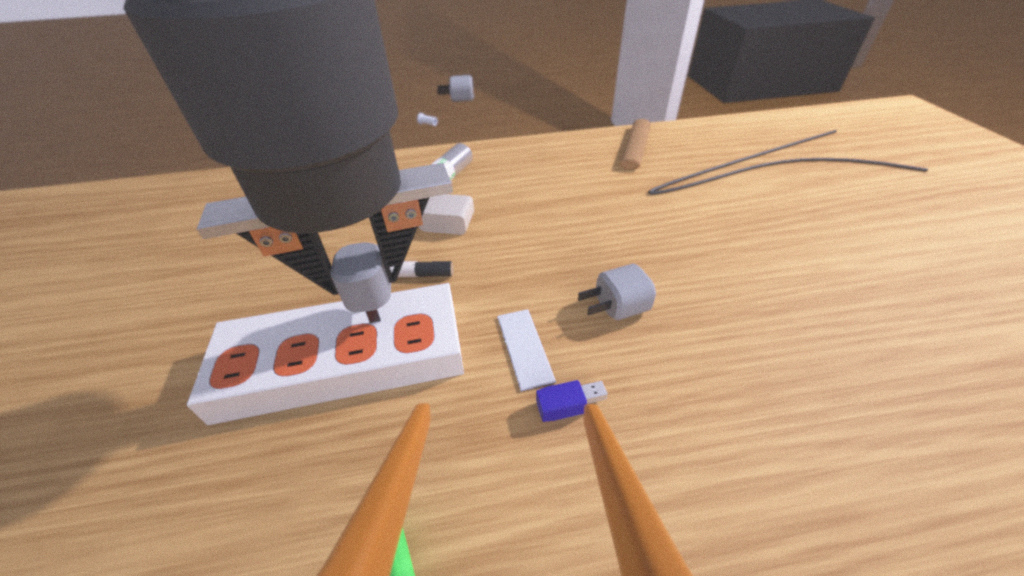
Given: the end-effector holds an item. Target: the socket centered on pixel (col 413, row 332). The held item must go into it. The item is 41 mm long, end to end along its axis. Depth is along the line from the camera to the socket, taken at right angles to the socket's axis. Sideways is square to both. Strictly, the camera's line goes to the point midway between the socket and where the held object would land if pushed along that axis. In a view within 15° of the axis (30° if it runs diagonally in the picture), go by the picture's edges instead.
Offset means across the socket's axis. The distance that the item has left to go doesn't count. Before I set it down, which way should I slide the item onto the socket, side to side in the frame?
Right
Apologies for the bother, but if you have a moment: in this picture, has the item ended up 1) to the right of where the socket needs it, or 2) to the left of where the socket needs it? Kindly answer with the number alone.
2
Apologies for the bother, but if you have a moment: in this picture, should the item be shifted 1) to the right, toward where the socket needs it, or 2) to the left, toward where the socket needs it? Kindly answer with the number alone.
1
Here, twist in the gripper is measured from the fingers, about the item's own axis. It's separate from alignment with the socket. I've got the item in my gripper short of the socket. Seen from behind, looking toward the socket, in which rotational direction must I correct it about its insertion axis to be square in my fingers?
Counter-clockwise
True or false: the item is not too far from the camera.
False
